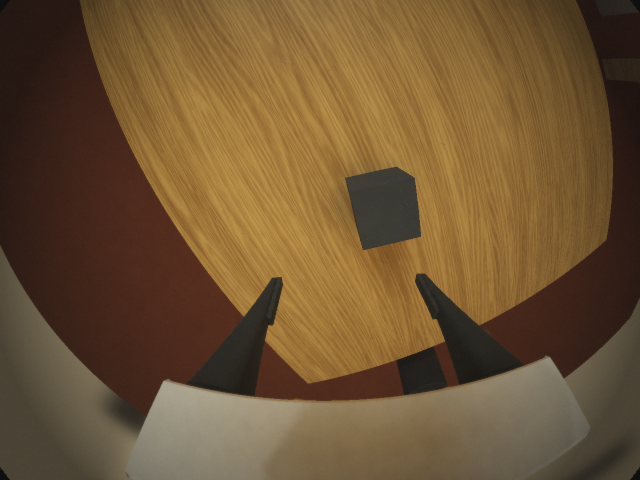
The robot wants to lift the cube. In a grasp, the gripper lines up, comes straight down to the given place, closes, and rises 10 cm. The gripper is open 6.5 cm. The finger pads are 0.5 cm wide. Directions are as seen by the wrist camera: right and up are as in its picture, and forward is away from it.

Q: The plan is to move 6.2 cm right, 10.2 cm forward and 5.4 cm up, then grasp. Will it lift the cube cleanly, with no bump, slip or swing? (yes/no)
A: no

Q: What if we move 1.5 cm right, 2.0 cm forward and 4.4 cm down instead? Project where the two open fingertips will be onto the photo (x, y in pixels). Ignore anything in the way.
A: (315, 347) and (420, 341)
